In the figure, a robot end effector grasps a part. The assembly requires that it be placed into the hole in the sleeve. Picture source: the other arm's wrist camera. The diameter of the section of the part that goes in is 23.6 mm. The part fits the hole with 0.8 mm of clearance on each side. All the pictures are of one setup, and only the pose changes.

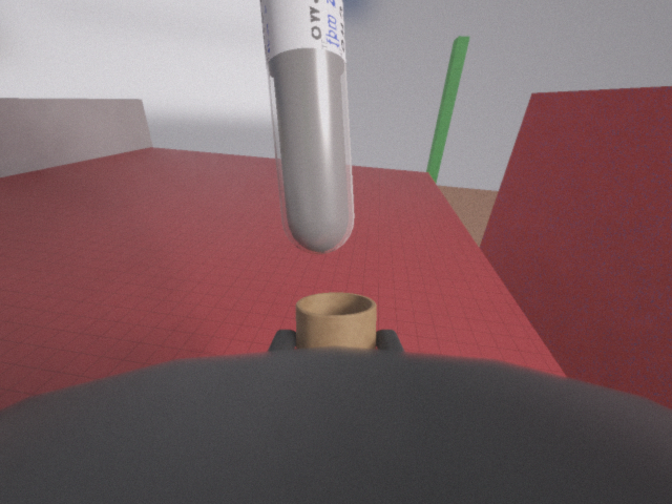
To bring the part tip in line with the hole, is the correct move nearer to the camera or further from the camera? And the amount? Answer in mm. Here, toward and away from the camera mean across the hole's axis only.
2.4 mm further
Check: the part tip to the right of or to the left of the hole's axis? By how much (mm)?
5.1 mm left

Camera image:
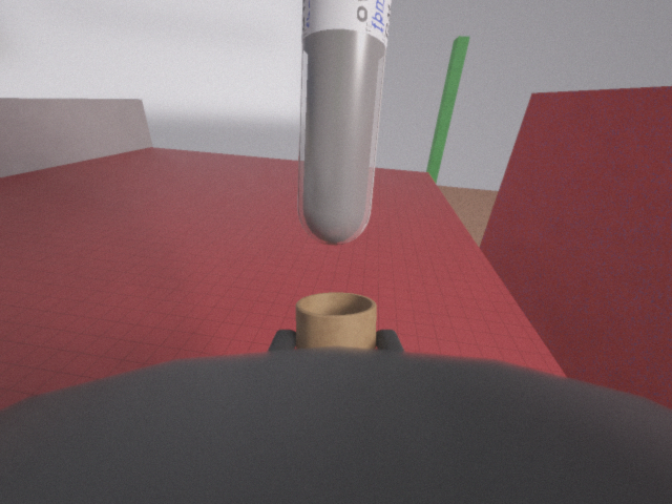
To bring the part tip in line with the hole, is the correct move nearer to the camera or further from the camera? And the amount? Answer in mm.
2.1 mm further
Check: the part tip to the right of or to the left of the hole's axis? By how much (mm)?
1.4 mm left

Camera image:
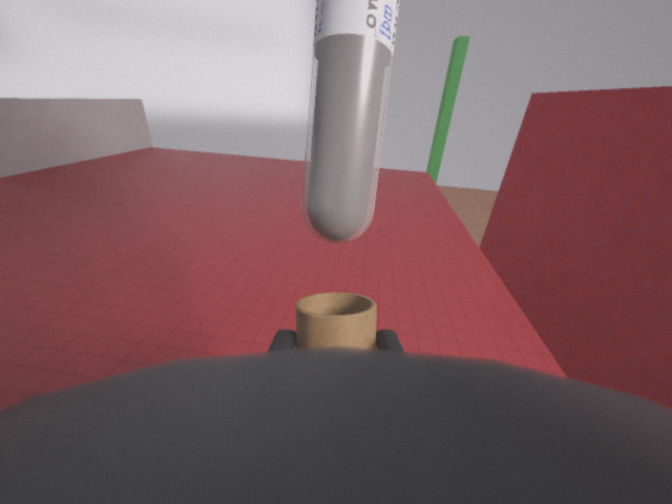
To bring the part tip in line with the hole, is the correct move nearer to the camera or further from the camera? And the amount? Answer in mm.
1.8 mm further
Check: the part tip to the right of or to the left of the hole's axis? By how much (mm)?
0.6 mm left

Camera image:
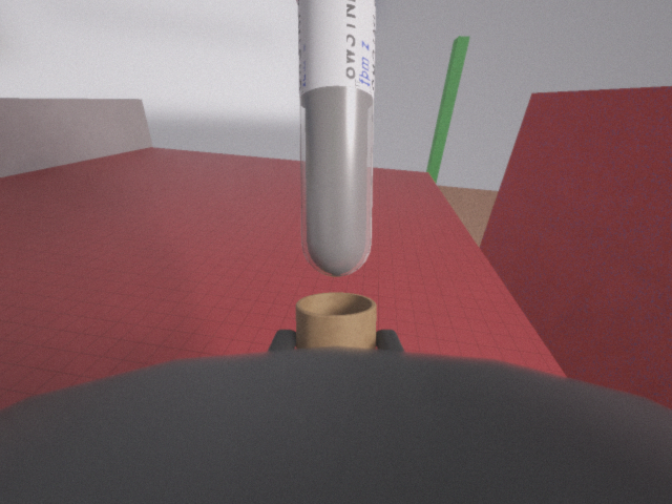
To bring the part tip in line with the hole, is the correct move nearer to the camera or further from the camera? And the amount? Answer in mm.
0.5 mm further
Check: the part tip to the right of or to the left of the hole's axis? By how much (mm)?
0.1 mm right

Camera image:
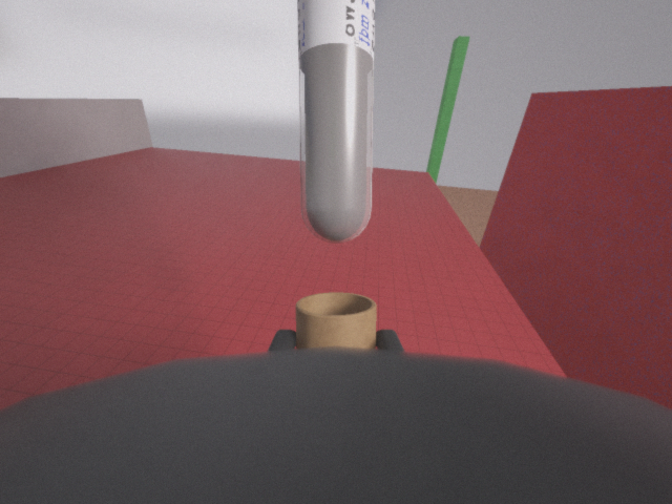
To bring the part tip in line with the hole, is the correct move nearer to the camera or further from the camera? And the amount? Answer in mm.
0.0 mm
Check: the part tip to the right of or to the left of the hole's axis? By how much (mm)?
0.0 mm
